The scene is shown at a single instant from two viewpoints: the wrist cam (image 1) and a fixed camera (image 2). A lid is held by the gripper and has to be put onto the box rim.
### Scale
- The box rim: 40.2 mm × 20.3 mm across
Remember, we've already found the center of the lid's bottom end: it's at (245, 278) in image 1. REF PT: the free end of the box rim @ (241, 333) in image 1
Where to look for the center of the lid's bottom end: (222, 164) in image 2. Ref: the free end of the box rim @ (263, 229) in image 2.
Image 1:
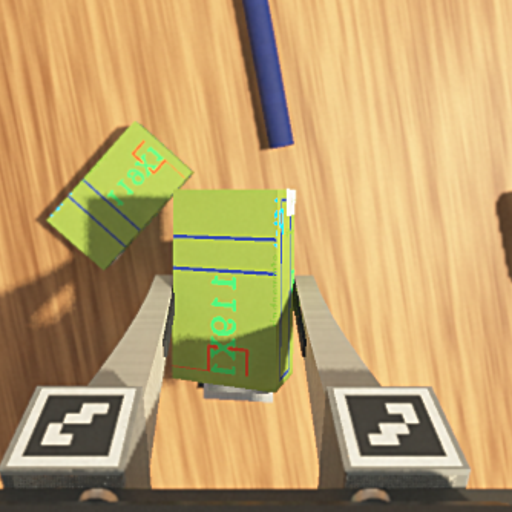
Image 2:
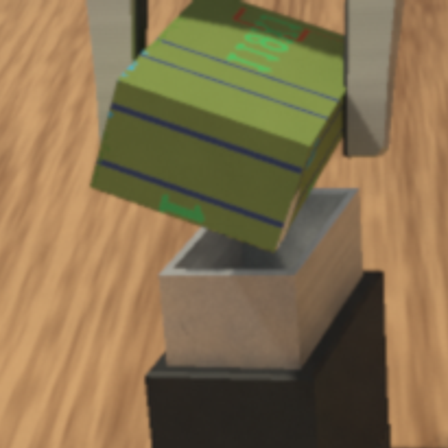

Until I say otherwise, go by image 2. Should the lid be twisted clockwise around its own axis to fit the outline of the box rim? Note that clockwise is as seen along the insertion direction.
yes
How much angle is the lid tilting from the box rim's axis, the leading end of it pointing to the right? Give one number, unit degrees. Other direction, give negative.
-20
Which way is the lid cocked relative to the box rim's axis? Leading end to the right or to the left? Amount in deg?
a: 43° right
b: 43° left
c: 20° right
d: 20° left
d
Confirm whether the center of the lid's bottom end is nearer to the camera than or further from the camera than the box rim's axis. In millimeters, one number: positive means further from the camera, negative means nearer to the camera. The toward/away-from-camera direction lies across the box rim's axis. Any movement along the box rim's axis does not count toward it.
-18.0
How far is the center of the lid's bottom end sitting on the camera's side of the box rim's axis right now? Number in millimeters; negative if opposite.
+18.0
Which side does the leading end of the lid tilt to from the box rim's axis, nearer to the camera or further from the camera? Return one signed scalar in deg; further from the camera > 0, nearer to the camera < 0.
+7
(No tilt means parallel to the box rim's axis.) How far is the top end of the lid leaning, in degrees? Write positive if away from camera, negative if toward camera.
-7°
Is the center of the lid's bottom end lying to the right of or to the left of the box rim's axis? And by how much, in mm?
left, 5.2 mm
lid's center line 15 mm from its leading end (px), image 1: (222, 288)
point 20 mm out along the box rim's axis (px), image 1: (242, 355)
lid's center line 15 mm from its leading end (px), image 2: (252, 61)
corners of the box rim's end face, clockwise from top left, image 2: (235, 189), (359, 187), (294, 275), (158, 274)
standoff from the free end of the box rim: 15.8 mm
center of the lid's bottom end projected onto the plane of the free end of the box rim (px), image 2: (230, 272)
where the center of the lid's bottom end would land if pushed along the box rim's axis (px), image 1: (244, 268)
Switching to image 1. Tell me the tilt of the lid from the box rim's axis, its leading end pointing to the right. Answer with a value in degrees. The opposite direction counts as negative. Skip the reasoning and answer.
+21
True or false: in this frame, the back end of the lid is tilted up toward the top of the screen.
True
